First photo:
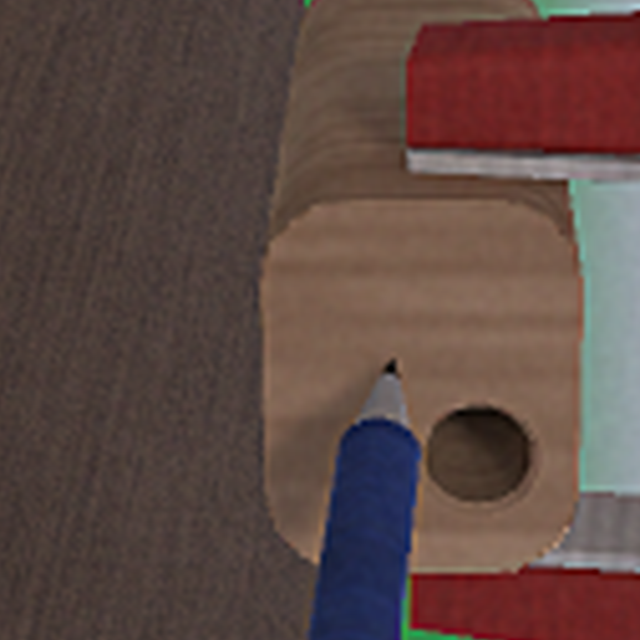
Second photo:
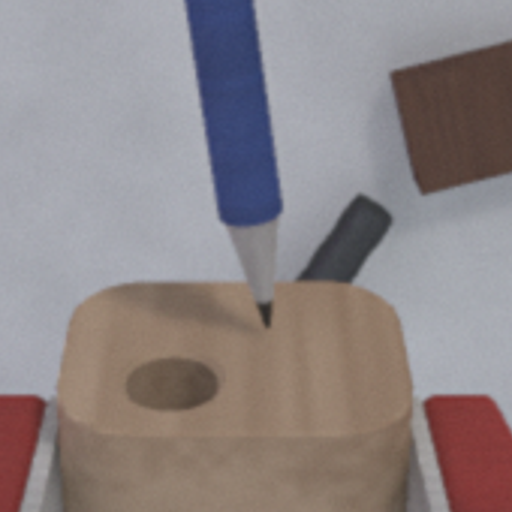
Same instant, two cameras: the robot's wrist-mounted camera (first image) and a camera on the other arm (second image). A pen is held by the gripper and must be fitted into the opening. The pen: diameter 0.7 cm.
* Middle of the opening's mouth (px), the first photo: [477, 459]
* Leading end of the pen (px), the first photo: [391, 362]
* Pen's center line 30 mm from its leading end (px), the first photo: [362, 574]
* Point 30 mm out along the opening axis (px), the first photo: [485, 635]
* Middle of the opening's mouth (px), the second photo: [171, 378]
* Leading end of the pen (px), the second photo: [267, 326]
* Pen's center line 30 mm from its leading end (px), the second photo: [229, 68]
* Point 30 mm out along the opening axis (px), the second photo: [166, 116]
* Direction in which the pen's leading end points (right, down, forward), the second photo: [0.14, 0.94, 0.30]
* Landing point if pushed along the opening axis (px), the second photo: [267, 336]
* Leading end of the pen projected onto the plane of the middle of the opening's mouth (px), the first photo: [391, 356]
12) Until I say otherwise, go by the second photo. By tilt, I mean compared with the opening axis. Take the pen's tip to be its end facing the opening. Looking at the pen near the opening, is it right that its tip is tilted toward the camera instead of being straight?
Yes
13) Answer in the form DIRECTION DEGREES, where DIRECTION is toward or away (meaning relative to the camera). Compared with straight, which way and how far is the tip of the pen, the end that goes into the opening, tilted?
toward 4
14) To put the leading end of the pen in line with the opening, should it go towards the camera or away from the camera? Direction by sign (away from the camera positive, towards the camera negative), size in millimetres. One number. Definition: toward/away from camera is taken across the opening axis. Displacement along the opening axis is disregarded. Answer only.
-7.6
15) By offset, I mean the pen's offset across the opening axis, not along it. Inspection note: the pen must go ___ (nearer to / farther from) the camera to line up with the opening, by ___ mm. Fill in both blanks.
Nearer to, 7.6 mm
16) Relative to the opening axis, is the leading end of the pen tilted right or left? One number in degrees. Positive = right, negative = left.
8
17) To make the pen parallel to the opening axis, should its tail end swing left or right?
Right
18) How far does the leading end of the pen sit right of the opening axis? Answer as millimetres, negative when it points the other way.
10.2
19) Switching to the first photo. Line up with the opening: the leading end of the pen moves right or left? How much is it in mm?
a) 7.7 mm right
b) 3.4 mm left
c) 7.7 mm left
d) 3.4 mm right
a
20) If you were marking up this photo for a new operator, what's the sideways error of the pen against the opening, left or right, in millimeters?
Left, 7.7 mm
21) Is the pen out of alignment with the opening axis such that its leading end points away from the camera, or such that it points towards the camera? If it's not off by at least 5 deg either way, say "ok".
Towards
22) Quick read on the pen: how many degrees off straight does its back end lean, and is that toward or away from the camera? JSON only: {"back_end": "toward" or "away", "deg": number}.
{"back_end": "away", "deg": 8}
